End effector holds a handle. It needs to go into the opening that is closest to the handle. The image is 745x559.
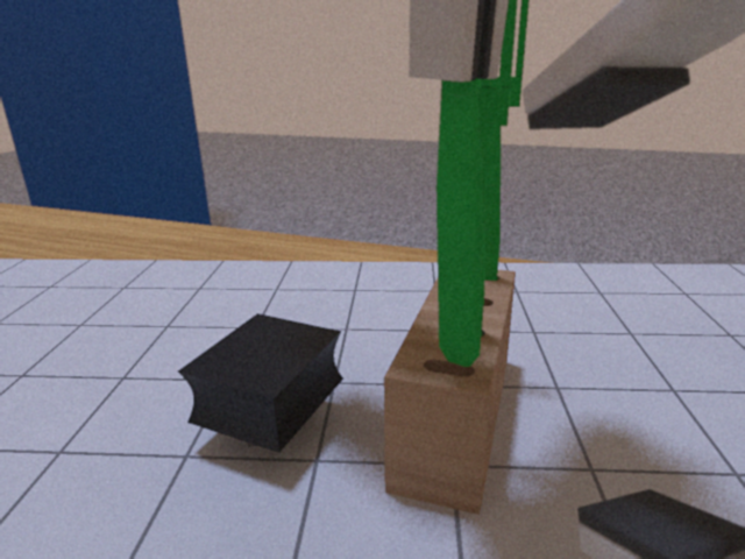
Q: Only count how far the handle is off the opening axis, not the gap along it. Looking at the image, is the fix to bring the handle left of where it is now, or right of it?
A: The fix is to bring it left.
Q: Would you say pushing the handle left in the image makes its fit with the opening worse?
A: No
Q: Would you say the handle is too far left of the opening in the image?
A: No
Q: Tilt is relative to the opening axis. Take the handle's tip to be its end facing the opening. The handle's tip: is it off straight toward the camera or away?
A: Toward, by 3°.
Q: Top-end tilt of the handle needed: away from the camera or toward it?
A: The top end needs tilting 3° toward the camera.
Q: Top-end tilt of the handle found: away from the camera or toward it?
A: The top end is tilted 3° away from the camera.
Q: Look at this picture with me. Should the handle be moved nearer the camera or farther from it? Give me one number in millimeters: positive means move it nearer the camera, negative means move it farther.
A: -1.5 mm
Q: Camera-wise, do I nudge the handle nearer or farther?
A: farther
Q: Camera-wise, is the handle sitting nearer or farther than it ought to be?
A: nearer
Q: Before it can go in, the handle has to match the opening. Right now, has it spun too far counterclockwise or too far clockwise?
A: clockwise
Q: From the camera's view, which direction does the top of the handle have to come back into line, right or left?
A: Right
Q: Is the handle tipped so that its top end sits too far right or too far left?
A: left
